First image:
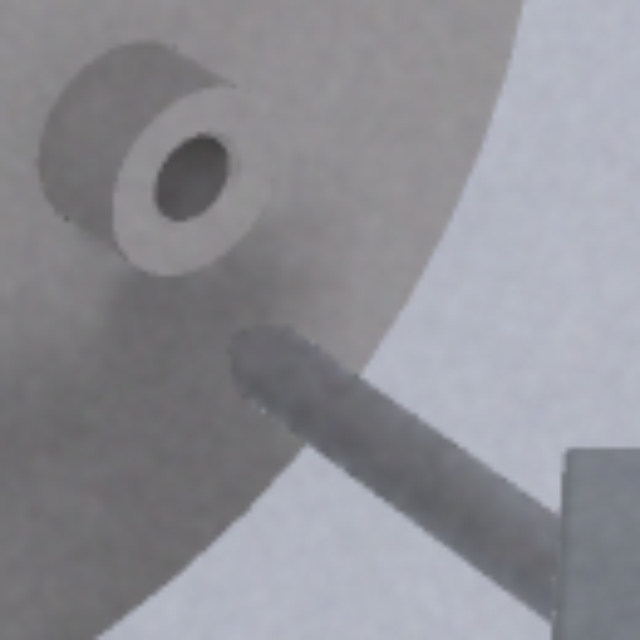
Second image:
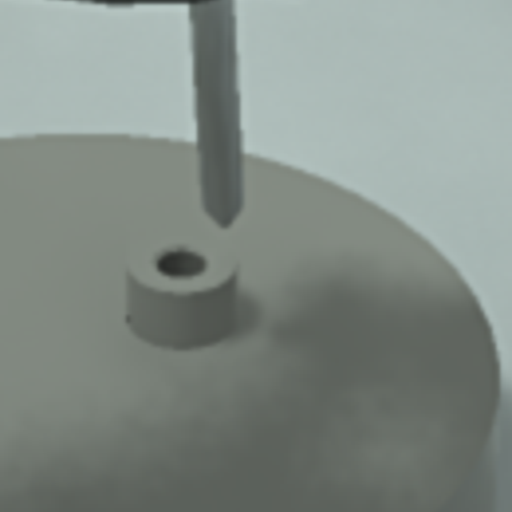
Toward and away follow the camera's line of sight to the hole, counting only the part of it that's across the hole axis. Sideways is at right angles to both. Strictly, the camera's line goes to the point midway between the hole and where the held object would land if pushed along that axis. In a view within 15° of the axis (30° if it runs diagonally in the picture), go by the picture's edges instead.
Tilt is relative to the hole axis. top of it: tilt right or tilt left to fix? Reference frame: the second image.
right
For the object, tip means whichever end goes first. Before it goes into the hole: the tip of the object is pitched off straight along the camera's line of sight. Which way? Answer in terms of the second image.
Away from the lens
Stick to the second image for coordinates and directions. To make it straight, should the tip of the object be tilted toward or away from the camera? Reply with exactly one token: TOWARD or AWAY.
TOWARD
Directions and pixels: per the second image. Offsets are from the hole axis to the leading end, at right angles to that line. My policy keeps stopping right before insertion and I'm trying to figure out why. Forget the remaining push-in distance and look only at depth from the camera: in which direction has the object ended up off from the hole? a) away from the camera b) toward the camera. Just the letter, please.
b
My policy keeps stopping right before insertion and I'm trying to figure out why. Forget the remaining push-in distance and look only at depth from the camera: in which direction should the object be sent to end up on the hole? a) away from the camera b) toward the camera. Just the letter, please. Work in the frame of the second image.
a
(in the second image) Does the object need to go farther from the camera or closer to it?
Farther from the camera, by 5 mm.
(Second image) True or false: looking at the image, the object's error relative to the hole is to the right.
True
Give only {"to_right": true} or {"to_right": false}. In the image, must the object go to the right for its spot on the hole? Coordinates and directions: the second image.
{"to_right": false}
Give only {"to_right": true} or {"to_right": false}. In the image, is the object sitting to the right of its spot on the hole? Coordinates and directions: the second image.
{"to_right": true}
